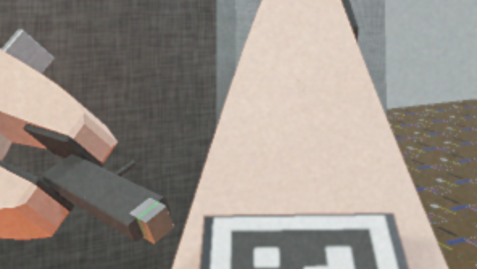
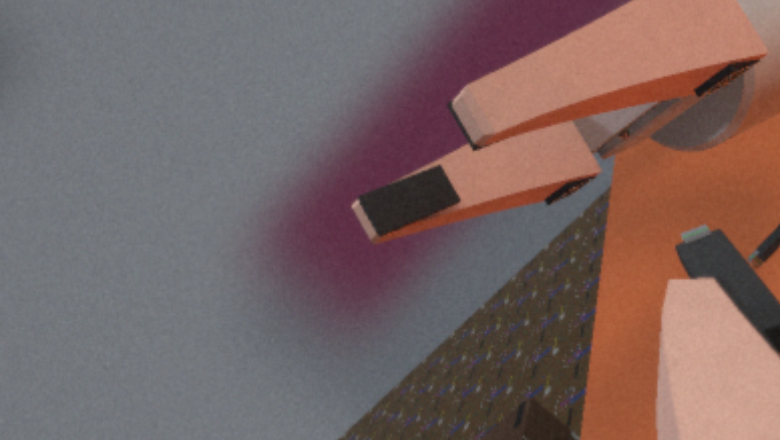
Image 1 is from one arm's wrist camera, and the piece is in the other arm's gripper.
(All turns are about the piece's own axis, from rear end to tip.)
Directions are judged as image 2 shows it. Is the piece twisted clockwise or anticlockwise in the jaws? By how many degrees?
22.1 degrees anticlockwise

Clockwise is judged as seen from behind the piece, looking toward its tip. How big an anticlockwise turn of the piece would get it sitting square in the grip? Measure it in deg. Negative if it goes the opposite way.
-22.1

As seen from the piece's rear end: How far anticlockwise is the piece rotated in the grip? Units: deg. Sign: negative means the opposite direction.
22.1

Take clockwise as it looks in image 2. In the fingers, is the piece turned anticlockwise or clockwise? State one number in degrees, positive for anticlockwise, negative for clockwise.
22.1
